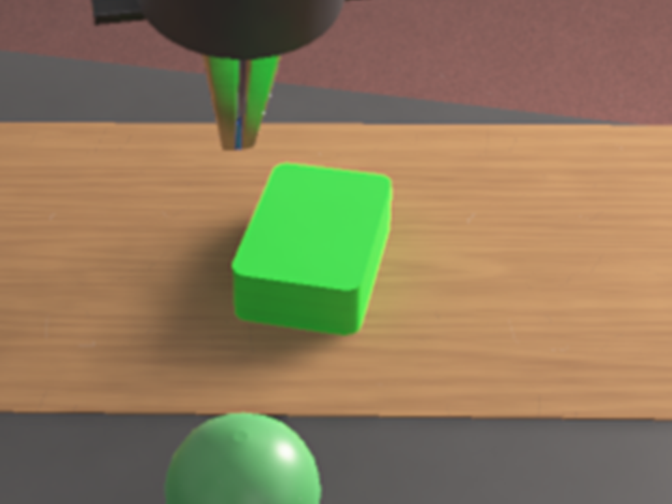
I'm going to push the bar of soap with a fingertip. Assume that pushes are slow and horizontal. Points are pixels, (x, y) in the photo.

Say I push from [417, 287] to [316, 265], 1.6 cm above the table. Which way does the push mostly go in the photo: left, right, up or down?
left

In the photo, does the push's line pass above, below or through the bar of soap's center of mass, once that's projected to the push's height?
Below it

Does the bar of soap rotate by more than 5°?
Yes.
